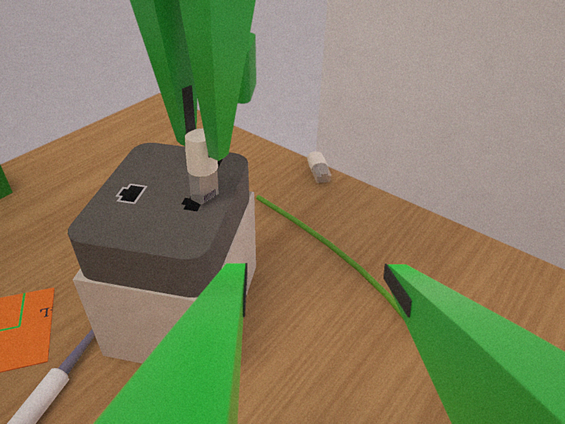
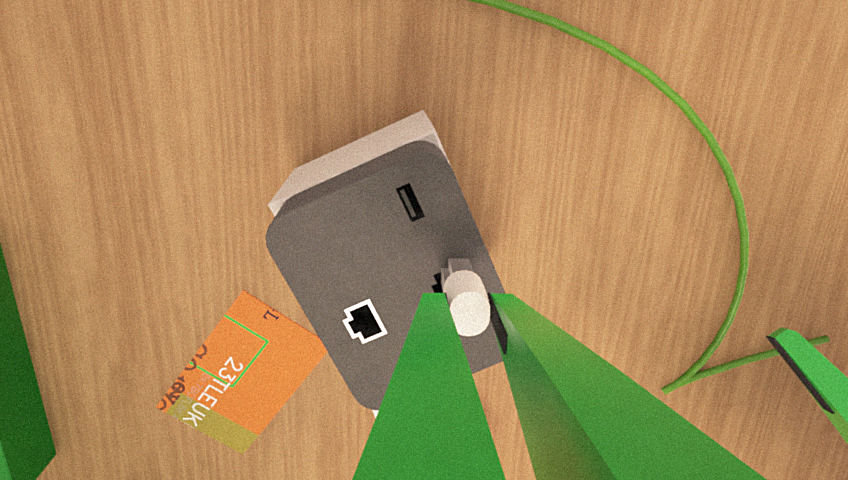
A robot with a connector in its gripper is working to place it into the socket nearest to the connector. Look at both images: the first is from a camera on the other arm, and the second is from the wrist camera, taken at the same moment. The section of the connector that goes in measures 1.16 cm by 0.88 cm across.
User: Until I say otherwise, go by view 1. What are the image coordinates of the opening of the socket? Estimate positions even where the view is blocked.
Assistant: (194, 202)

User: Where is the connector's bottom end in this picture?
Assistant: (205, 197)

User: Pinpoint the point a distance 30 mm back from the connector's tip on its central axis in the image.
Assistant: (200, 139)

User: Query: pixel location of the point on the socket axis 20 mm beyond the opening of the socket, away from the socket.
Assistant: (189, 167)

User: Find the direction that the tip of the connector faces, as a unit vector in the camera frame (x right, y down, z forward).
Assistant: [-0.03, 0.80, 0.60]

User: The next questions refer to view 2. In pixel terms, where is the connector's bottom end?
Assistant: (457, 274)

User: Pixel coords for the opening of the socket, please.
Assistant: (449, 285)

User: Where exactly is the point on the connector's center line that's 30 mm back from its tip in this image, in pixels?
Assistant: (468, 311)

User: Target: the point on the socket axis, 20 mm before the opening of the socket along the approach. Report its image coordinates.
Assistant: (456, 313)

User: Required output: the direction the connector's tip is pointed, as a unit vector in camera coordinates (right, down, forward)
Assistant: [-0.04, -0.28, 0.96]

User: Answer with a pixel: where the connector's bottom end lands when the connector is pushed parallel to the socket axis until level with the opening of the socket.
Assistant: (457, 272)

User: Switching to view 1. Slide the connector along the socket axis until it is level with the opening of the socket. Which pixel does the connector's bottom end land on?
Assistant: (205, 199)

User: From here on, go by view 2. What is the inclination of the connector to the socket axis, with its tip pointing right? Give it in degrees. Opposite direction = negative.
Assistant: 0.5

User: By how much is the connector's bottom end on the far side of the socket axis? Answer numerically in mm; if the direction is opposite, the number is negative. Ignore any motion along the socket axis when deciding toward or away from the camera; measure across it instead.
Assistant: -3.7

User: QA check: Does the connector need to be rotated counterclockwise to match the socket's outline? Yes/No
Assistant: Yes

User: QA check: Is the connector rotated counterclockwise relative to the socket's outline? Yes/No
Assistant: No

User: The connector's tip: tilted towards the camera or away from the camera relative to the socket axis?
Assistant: Away

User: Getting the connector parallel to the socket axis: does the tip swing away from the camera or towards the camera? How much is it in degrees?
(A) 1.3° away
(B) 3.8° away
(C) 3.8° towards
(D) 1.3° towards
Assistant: C

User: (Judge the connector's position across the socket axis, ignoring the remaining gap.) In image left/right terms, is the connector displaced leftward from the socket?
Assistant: No

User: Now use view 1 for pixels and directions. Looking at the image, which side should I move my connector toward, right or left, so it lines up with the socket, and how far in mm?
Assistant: Left, 5.2 mm

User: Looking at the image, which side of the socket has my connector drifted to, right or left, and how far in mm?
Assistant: Right, 5.2 mm
